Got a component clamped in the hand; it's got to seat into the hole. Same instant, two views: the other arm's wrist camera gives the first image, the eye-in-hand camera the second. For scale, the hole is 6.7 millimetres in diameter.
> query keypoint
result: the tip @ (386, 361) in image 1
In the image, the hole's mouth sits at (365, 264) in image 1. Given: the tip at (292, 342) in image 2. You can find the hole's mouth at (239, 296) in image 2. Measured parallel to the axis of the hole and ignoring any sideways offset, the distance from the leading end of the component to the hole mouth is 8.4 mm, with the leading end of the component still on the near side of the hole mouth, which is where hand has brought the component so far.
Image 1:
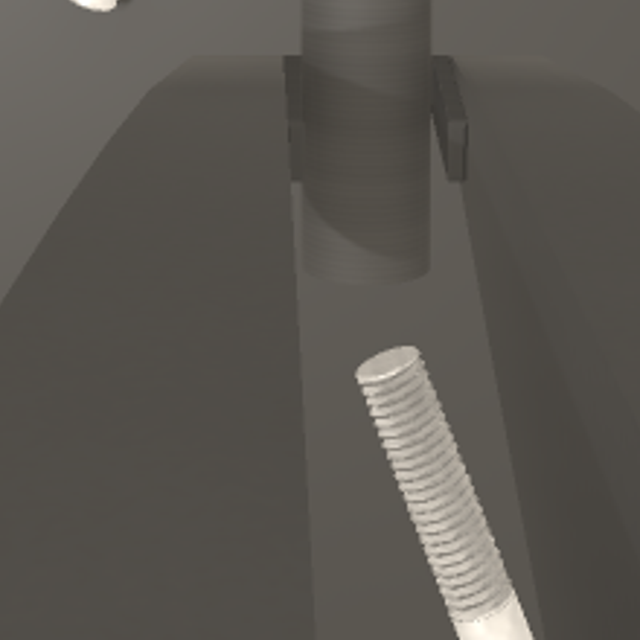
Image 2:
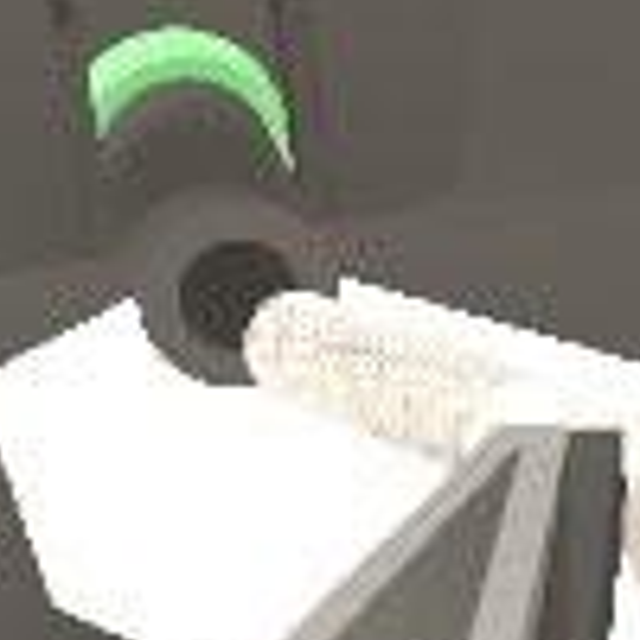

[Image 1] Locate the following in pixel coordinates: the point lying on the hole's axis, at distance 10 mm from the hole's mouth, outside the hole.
(365, 380)

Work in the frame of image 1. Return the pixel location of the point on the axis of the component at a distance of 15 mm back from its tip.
(451, 525)

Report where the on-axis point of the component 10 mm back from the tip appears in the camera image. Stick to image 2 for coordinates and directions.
(389, 382)

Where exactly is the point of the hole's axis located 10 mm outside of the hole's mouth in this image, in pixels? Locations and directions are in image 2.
(262, 357)

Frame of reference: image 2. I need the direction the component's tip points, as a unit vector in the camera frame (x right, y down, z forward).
[-0.62, -0.26, 0.75]

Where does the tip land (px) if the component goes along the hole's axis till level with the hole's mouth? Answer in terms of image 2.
(271, 291)

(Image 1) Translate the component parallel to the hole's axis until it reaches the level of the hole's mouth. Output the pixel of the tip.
(386, 264)

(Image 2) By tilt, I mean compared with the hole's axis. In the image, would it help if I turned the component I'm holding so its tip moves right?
Yes

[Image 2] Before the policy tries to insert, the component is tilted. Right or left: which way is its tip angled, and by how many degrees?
Left, 22 degrees
